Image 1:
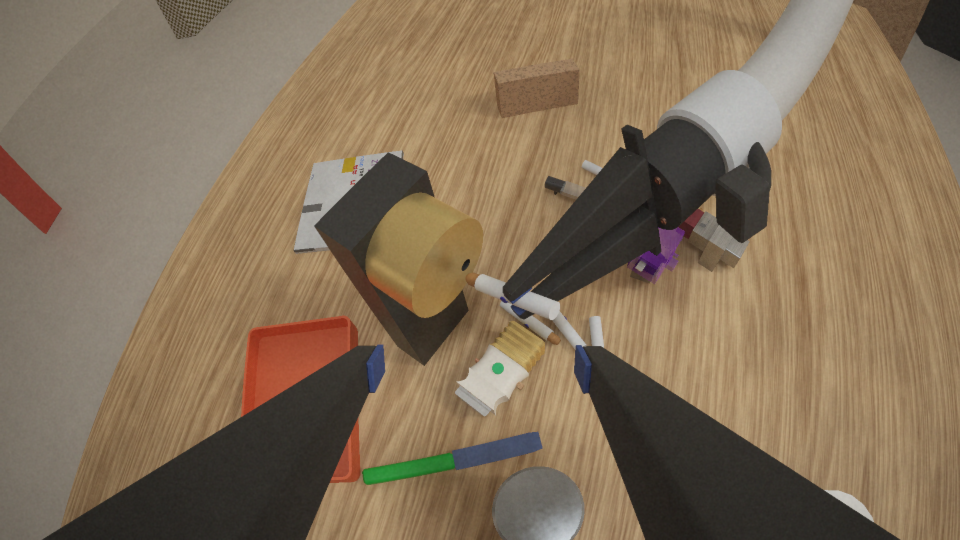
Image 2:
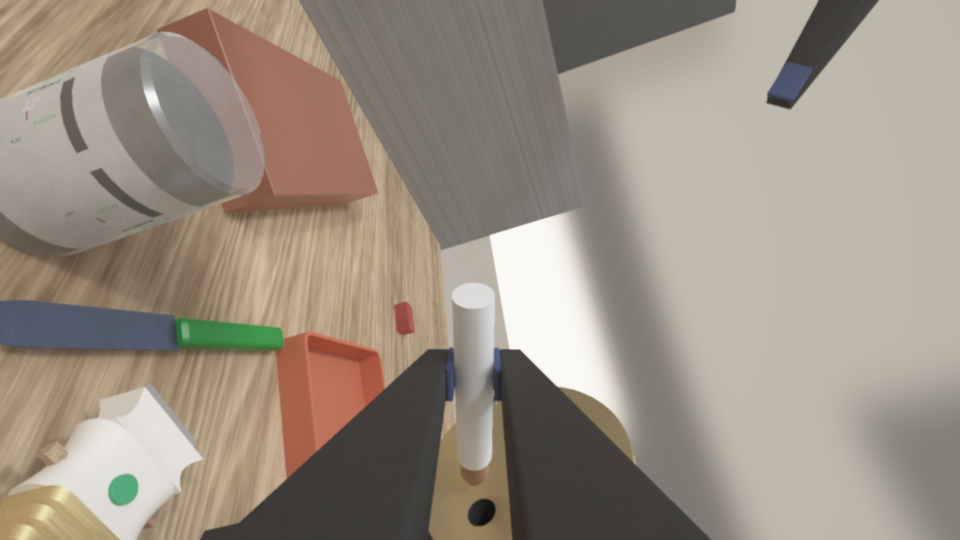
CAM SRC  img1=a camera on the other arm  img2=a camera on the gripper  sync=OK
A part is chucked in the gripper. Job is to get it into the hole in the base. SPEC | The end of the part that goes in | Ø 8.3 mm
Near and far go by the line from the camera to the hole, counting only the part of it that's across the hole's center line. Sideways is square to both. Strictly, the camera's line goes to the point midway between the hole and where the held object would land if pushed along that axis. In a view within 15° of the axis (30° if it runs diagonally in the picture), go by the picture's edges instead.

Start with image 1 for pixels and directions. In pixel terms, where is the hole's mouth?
[465, 264]

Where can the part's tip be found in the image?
[468, 277]

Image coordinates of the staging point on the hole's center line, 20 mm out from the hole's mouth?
[491, 280]

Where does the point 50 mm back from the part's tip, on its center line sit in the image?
[532, 302]

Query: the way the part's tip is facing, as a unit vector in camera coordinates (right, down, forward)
[-0.74, -0.27, 0.62]

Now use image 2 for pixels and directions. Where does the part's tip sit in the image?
[474, 478]

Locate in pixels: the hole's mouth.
[481, 512]

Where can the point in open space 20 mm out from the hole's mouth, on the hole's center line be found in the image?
[458, 468]

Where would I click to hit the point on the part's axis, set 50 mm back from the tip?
[473, 346]

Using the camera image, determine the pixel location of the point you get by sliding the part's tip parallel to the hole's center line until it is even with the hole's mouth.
[481, 492]

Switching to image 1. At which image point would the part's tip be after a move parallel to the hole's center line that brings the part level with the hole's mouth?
[459, 272]

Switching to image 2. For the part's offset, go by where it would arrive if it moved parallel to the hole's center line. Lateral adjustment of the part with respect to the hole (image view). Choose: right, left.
Left

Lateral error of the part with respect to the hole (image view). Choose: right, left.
Right

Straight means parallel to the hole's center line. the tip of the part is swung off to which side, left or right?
left

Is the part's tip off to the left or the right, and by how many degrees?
The left, 16.7°

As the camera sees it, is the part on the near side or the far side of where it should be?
the far side

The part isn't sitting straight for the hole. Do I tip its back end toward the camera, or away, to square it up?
Away

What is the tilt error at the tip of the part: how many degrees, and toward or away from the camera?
9.0° away from the camera

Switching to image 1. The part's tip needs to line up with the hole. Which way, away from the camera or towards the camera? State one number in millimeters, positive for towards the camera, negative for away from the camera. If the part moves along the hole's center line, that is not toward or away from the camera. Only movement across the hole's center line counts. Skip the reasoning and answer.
-2.5

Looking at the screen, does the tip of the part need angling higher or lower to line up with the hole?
Higher
